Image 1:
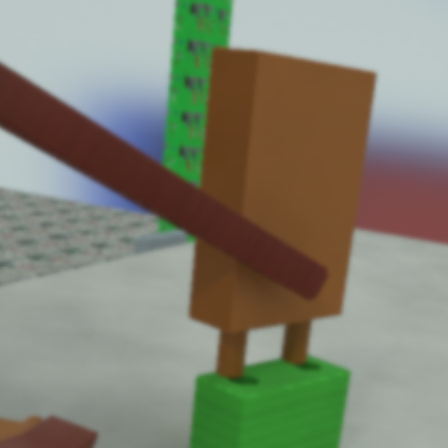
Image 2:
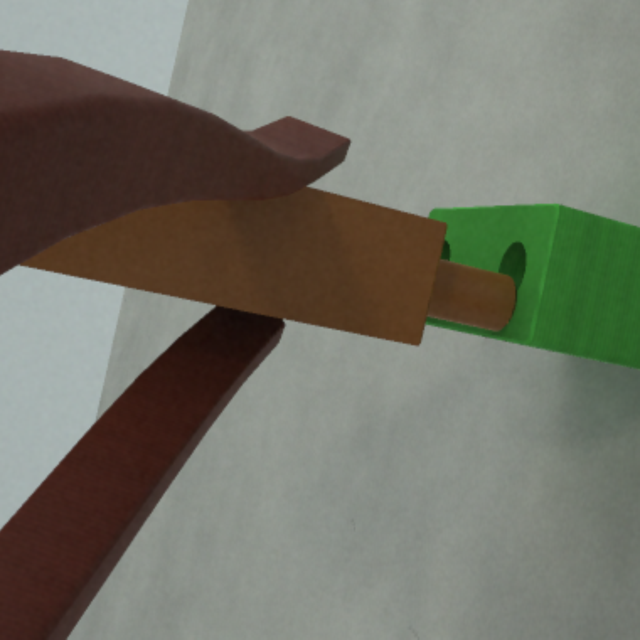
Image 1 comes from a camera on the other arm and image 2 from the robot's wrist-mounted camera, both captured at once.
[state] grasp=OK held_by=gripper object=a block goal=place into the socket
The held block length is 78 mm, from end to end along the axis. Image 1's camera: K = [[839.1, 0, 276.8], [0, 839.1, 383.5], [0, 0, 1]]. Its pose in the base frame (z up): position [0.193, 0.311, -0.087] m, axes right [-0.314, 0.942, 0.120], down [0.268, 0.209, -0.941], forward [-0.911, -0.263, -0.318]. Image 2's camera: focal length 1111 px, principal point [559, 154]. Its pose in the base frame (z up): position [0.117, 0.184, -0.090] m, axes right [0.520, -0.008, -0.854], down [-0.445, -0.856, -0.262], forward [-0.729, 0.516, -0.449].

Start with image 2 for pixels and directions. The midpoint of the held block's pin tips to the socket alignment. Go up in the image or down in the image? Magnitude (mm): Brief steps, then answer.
Leading end at [466, 298], socket at [472, 267]
Gap along the axis ≈ 0.3 mm
Pushed straight in, it lands at [468, 299]
Its miss has a component of 31.6 px down in the image
Scale that way ≈ 7.11 px/mm
Offset = 31.6 / 7.11 = 4.4 mm
So: Up, 4.4 mm

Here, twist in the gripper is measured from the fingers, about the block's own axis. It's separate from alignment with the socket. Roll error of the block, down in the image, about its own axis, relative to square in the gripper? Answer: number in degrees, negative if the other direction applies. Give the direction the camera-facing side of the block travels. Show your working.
Across its leading end, its midline runs from [460, 323] to [471, 273]
Square in the fingers, that would run from [457, 321] to [475, 275]
So it's rolled about 20° up in the image
So: -20
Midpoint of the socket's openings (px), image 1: [277, 372]
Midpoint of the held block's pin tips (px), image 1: [262, 367]
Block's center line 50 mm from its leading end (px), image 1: [285, 178]
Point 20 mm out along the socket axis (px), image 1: [286, 300]
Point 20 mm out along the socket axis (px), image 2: [340, 235]
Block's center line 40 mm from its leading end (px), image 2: [180, 233]
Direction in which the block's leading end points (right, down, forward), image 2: [0.85, 0.26, 0.45]
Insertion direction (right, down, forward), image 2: [0.85, 0.26, 0.45]
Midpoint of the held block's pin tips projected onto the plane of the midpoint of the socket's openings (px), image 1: [262, 368]

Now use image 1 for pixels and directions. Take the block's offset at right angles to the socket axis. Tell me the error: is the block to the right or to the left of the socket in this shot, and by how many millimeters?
To the left, 4.0 millimeters

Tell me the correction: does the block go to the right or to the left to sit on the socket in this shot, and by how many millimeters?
To the right, 4.0 millimeters
